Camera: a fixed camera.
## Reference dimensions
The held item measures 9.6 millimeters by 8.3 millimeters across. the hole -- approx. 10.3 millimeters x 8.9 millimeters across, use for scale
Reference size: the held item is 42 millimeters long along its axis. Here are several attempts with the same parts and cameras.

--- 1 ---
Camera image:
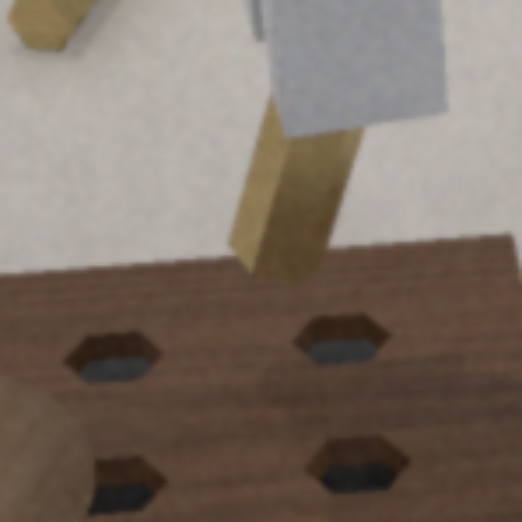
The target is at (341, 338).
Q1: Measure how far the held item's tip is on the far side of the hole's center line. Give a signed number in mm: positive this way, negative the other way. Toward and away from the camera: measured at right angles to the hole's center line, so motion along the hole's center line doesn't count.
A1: -1
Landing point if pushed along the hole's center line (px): (281, 351)

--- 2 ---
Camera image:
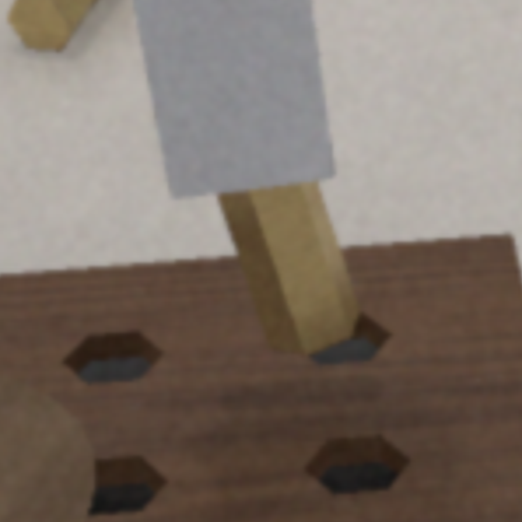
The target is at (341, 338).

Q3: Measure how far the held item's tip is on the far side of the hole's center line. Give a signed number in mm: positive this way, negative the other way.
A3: -9
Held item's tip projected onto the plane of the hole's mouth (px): (321, 389)

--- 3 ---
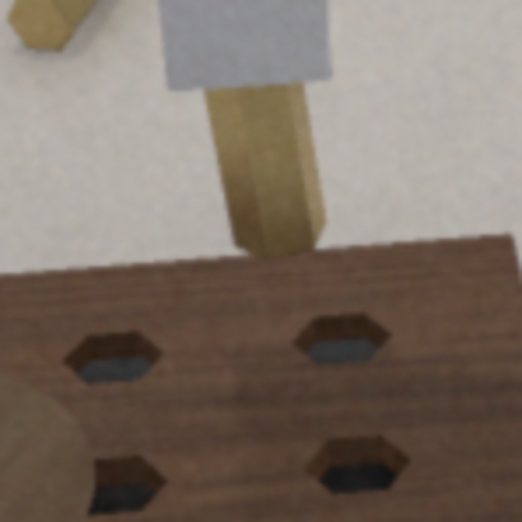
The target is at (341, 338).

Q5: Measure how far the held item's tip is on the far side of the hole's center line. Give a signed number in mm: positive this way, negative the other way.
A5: 1
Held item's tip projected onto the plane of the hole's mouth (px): (290, 339)

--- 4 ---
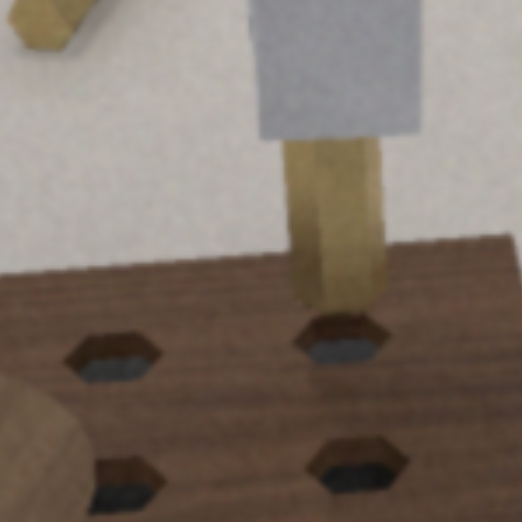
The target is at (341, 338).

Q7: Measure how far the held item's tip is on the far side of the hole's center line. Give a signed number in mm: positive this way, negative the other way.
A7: -2
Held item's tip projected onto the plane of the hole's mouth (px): (344, 351)

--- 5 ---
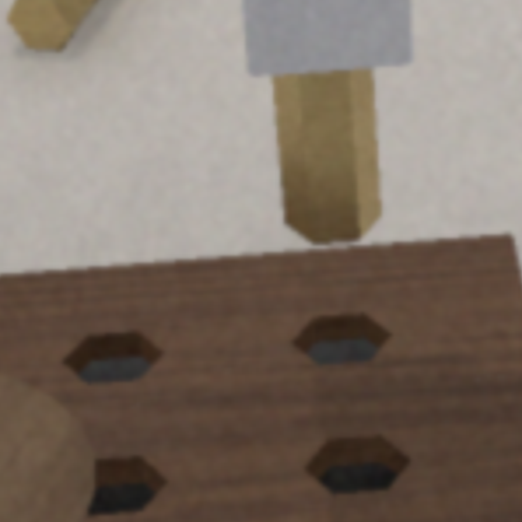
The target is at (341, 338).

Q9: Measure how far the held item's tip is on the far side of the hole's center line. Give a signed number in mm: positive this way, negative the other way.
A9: 0
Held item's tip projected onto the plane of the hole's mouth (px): (341, 338)

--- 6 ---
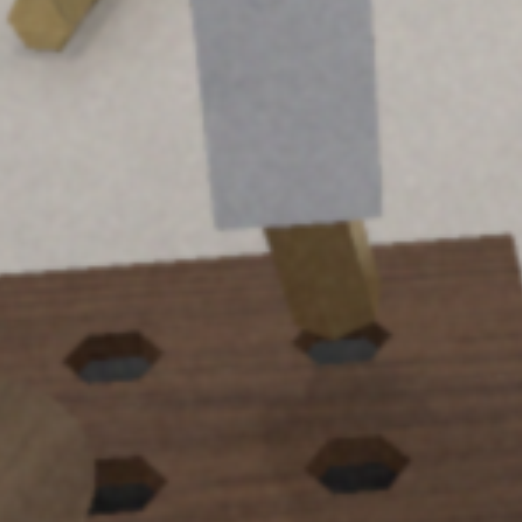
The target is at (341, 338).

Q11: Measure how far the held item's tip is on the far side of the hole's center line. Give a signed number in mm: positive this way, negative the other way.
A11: -4
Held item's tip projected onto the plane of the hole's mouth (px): (342, 361)

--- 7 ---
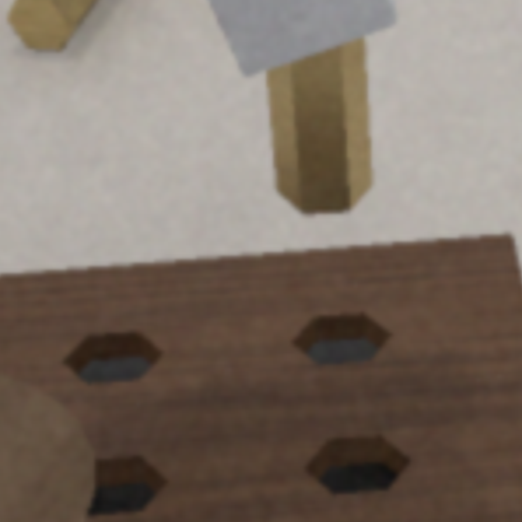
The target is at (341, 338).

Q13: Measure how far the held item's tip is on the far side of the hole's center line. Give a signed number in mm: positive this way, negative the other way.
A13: 4
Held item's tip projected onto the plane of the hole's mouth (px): (334, 319)

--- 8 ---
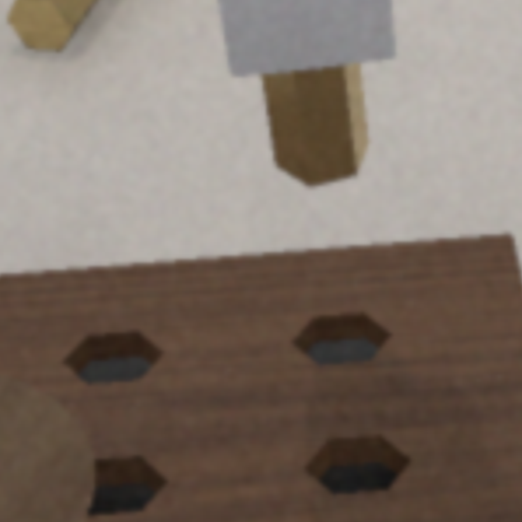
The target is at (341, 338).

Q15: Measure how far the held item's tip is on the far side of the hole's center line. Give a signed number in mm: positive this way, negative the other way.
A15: 4
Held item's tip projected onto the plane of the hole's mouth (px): (334, 319)
